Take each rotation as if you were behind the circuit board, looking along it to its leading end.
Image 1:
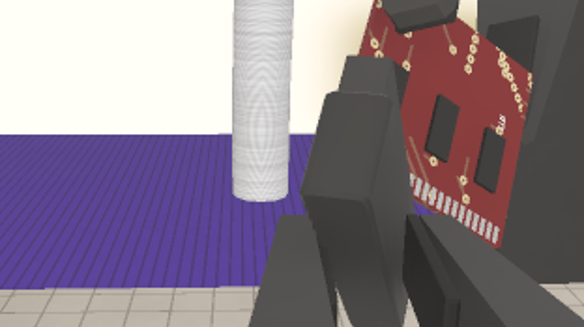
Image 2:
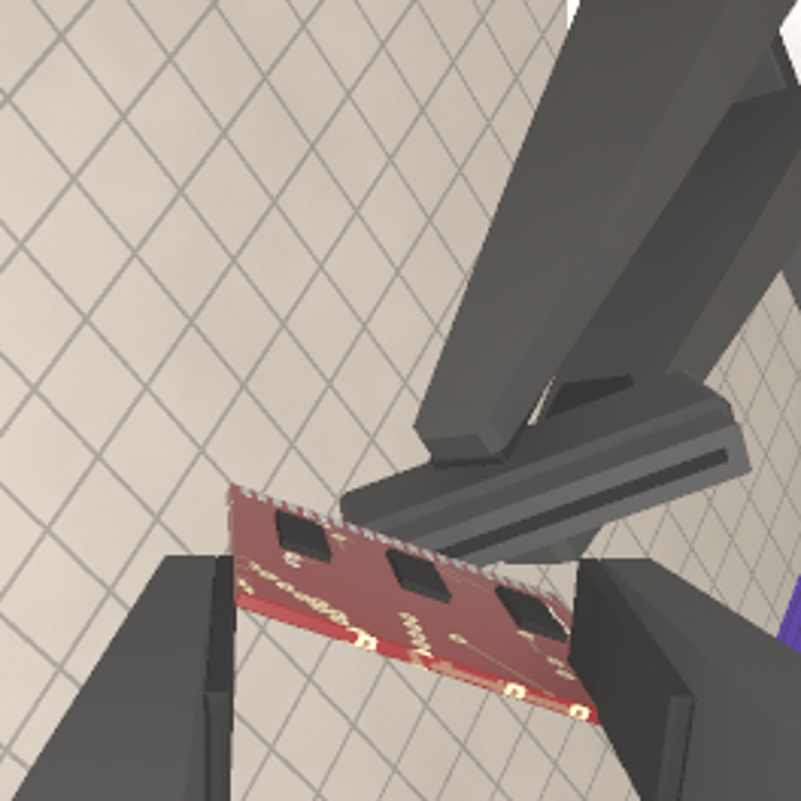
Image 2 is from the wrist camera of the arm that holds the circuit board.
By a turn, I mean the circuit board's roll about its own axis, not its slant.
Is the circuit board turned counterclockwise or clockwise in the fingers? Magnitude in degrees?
19° clockwise
